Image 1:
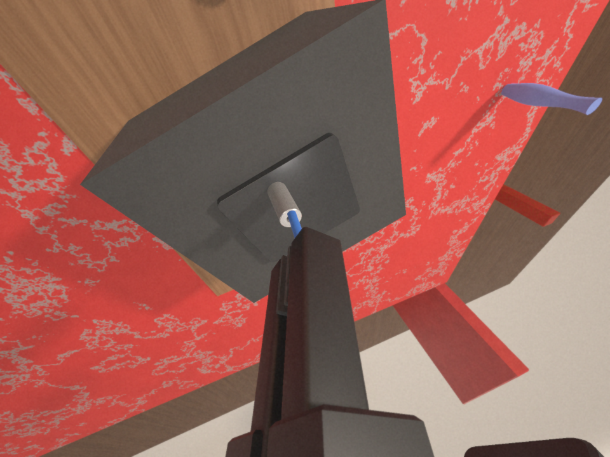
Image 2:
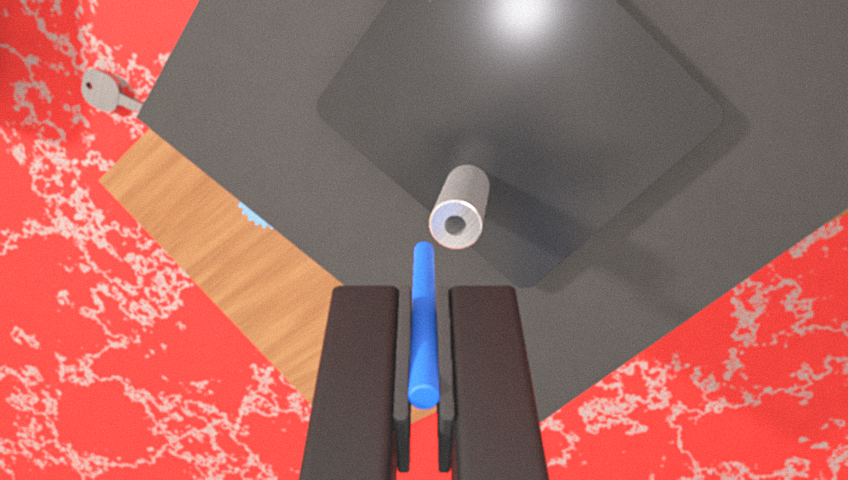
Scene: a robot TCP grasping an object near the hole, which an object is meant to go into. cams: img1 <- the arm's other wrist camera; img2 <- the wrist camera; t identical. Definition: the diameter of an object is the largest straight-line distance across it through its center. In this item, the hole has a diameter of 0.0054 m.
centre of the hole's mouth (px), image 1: [291, 218]
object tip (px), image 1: [291, 213]
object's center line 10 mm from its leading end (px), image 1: [296, 227]
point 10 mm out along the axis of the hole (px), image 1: [296, 230]
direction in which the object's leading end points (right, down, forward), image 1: [-0.27, -0.74, 0.62]
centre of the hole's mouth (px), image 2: [455, 225]
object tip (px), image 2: [424, 250]
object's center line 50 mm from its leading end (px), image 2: [424, 389]
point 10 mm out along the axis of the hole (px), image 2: [449, 242]
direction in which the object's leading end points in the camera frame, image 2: [0.00, -0.40, 0.92]
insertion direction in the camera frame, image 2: [0.17, -0.41, 0.90]
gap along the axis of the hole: 5.2 mm
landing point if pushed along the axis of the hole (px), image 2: [427, 241]
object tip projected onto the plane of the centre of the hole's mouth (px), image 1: [288, 207]
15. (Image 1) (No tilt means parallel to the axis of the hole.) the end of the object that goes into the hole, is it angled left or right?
right
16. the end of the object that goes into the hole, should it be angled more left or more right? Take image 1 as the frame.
left
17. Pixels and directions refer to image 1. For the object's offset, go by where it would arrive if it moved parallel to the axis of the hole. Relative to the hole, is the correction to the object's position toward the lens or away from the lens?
Away from the lens
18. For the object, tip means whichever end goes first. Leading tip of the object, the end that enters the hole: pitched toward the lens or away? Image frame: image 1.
Toward the lens
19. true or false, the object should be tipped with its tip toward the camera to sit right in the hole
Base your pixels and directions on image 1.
false
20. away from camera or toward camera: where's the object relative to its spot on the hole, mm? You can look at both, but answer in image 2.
away from camera, 6.5 mm
